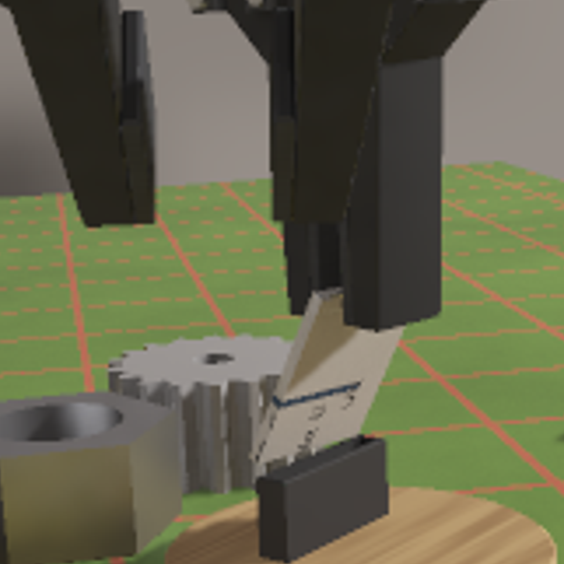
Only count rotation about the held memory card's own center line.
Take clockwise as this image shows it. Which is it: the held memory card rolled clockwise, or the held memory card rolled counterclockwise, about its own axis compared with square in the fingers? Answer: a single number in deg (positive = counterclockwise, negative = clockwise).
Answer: 6.9
